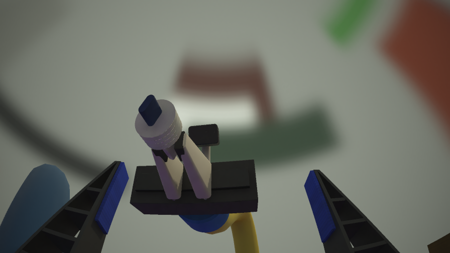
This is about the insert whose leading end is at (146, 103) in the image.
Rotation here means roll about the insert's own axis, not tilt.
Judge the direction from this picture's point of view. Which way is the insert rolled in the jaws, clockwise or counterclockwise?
clockwise

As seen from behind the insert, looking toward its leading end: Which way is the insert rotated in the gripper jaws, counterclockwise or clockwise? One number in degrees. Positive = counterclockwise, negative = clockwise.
26
